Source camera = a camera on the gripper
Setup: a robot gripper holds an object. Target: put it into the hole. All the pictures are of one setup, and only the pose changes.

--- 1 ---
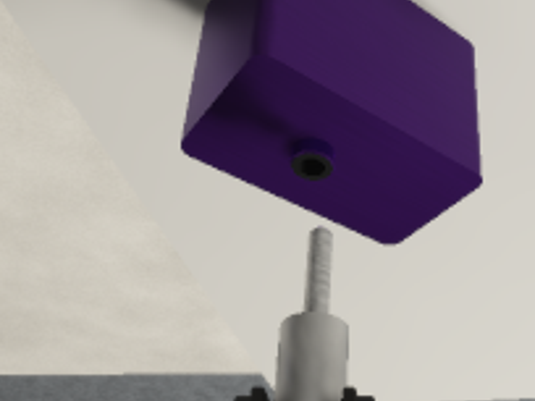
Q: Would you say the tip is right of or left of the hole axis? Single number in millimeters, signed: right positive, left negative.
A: 2.3
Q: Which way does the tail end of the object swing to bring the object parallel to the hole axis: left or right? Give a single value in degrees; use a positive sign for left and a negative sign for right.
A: 0
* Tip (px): (321, 232)

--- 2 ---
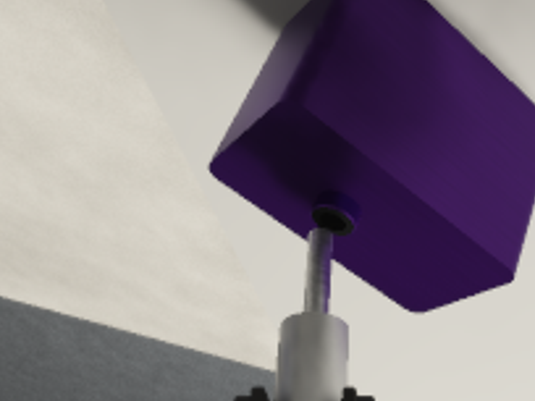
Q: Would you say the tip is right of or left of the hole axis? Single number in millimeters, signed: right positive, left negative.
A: -1.0
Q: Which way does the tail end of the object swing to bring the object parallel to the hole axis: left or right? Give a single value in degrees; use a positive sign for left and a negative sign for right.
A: 16
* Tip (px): (321, 232)

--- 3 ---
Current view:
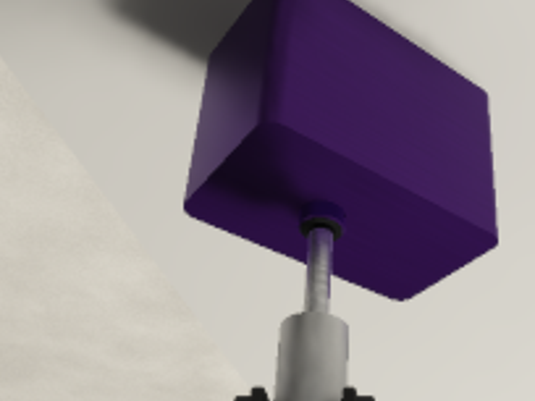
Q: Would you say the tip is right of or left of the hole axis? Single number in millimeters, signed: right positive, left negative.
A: 0.0
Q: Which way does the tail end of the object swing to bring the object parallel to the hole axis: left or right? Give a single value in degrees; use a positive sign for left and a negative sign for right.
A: 0
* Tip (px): (321, 232)

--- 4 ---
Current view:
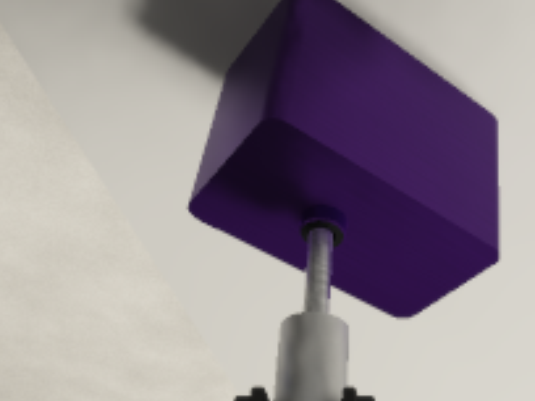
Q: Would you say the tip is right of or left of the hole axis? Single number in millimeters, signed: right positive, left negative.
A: -0.2
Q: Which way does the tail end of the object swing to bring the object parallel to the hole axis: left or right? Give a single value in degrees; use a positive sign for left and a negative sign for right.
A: 4
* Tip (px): (321, 232)

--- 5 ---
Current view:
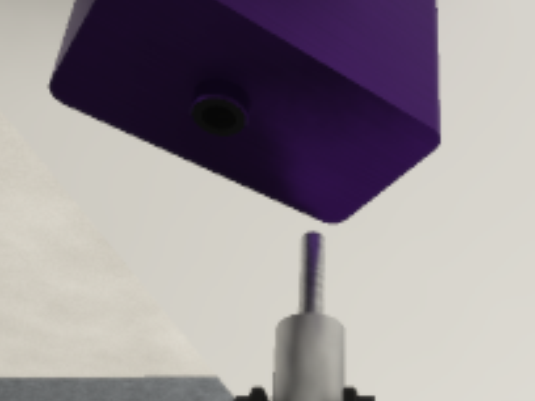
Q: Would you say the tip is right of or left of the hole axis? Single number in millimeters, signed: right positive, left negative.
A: 15.5
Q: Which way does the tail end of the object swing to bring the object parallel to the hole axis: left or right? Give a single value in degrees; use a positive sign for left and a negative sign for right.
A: 2
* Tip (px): (313, 236)

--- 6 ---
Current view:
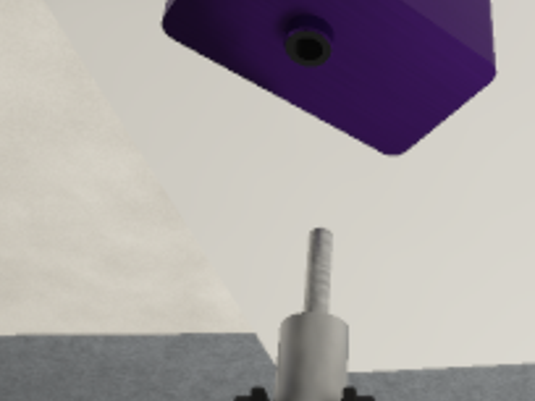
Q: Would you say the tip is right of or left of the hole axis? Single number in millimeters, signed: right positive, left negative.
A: 4.2
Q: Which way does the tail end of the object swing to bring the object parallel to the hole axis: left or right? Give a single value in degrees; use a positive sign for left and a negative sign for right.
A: 0
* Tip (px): (321, 232)

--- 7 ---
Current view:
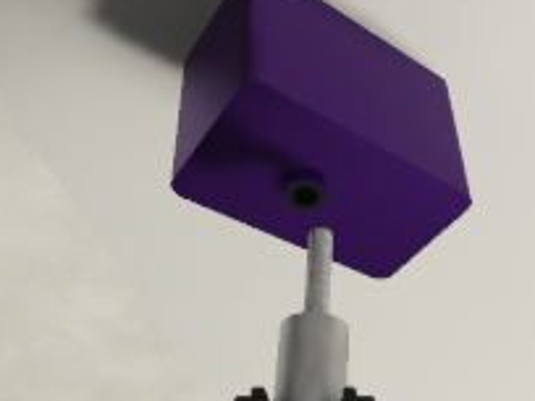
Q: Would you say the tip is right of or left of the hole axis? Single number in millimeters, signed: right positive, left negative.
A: 2.5
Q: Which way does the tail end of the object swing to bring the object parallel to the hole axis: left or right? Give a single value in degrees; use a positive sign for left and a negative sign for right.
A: -5
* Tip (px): (321, 232)

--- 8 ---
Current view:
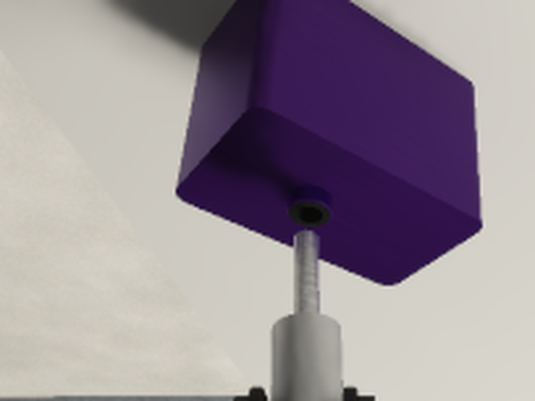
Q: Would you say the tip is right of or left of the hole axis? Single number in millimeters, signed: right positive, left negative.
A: -0.3
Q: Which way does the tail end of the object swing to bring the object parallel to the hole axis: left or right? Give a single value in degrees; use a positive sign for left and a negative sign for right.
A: 4
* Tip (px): (306, 235)
